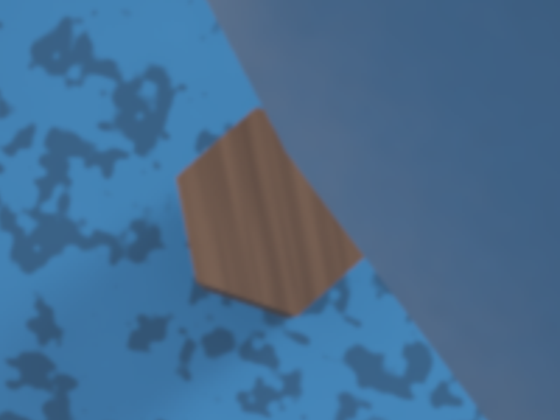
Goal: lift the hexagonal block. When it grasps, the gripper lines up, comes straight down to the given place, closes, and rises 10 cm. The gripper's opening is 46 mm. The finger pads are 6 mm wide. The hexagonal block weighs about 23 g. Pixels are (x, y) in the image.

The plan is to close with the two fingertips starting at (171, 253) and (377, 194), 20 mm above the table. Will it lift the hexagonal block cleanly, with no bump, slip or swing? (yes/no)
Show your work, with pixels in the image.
Way in: clear.
The fingers overlap it by 13 mm from their tips.
Width at the pads: 36 mm
Once gripped, the pads press on it about 5° from head-on.
Weight: about 23 g
Center of mass: (273, 222), 1 mm horizontally from the middle of where it's gripped
The pads can hold that.
Answer: yes
